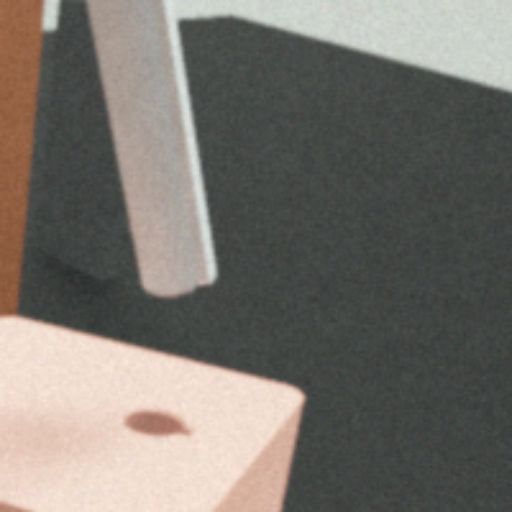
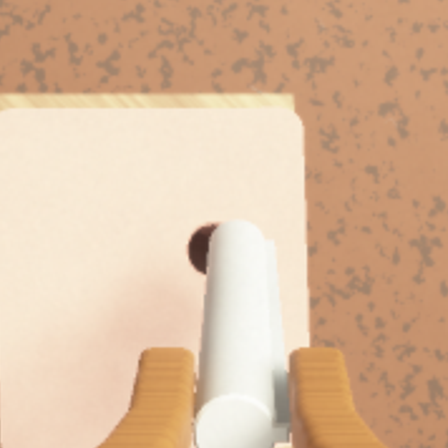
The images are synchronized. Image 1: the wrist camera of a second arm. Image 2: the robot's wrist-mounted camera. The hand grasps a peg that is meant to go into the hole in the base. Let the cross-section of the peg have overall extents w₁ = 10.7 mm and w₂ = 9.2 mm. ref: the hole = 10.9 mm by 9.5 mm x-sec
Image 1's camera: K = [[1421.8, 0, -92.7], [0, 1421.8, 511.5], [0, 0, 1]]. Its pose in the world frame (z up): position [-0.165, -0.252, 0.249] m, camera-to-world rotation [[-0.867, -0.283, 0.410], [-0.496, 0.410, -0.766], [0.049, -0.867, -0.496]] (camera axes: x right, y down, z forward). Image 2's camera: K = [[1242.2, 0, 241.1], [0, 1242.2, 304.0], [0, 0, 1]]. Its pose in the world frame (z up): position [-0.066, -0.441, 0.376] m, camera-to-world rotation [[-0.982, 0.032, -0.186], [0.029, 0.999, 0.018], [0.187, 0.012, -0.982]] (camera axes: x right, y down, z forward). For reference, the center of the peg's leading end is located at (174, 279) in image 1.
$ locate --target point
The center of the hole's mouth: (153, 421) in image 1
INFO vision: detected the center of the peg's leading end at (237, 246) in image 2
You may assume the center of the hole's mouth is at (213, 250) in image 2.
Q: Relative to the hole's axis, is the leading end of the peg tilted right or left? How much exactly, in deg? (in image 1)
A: right, 16°
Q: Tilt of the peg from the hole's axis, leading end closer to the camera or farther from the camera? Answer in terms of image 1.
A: farther
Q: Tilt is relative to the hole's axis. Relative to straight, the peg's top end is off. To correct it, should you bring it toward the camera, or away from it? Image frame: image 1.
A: away
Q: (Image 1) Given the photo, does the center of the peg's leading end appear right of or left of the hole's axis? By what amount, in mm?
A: 0 mm
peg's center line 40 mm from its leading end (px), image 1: (127, 23)
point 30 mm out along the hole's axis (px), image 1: (180, 236)
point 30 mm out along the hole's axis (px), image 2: (244, 244)
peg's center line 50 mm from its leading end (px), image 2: (235, 356)
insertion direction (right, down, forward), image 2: [-0.19, -0.01, 0.98]
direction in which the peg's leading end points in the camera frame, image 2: [0.00, -0.32, 0.95]
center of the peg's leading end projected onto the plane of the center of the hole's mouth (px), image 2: (213, 250)
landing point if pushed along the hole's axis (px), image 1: (153, 421)
